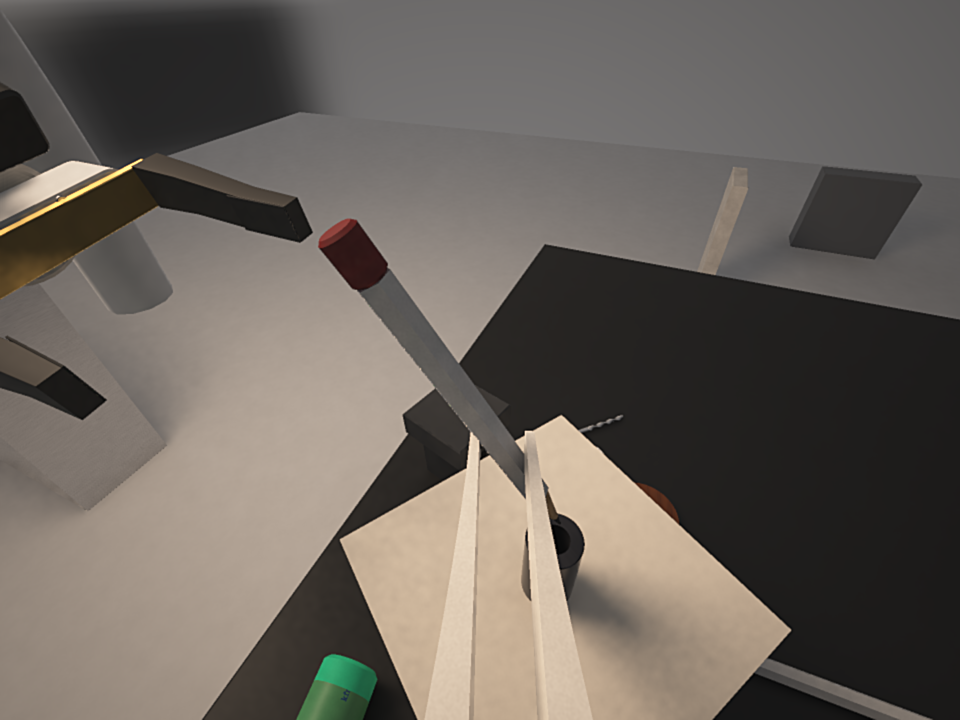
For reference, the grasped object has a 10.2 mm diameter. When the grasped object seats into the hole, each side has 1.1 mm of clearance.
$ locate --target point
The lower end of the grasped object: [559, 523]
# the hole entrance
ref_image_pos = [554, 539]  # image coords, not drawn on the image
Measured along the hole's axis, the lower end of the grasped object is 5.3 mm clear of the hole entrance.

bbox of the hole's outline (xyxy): [539, 524, 570, 554]
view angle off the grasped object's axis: 33 deg
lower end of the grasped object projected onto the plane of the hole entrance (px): [558, 530]
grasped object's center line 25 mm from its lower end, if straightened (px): [566, 487]
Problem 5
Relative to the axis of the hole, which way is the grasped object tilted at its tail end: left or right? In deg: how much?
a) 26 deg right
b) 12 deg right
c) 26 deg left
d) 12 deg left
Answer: c
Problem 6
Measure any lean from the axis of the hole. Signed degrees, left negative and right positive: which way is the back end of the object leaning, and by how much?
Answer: -26°
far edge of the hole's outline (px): [557, 525]
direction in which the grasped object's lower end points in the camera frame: [0.46, 0.68, 0.57]
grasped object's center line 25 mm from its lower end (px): [534, 490]
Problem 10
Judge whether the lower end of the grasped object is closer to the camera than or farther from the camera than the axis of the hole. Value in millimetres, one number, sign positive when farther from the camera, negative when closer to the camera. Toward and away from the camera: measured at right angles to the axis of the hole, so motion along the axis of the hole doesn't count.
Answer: 4.2
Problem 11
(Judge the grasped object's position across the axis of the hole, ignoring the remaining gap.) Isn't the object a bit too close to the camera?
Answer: No
